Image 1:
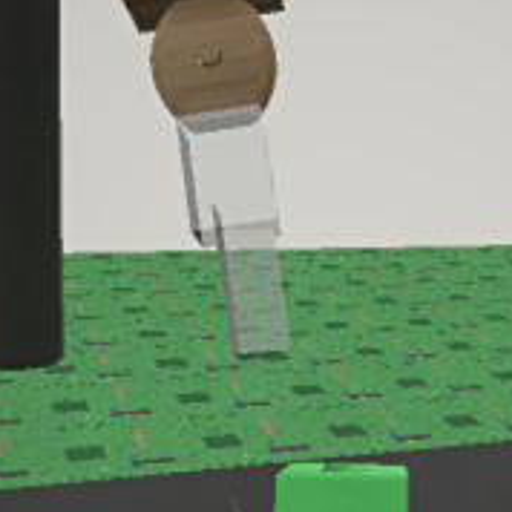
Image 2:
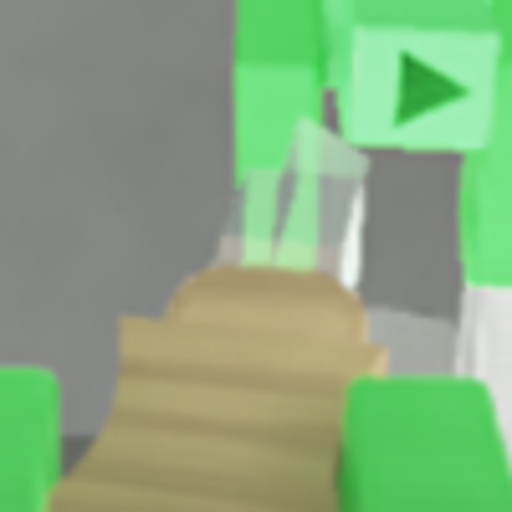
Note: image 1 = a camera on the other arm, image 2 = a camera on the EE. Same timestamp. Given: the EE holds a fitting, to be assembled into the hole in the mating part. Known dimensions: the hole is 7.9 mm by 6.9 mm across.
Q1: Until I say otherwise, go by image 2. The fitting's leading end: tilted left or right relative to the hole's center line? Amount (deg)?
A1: right, 9 deg
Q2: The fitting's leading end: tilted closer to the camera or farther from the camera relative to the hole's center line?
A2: farther
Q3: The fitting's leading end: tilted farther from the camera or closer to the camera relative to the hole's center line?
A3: farther
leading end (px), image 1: [254, 355]
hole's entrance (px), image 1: [344, 468]
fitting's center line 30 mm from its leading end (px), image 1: [216, 77]
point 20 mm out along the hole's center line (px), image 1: [349, 272]
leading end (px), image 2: [322, 152]
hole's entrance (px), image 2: [423, 90]
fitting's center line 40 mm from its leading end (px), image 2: [245, 405]
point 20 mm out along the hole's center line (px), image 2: [450, 205]
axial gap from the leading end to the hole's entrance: 11.3 mm
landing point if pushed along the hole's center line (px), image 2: [316, 91]
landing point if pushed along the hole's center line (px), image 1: [251, 466]
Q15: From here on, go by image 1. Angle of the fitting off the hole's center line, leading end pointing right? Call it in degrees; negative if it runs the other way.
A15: +10
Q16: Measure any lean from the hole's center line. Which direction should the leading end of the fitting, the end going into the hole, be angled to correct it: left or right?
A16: left
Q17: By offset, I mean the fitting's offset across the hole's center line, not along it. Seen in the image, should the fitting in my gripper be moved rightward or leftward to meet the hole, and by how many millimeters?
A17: Rightward, 9.4 mm
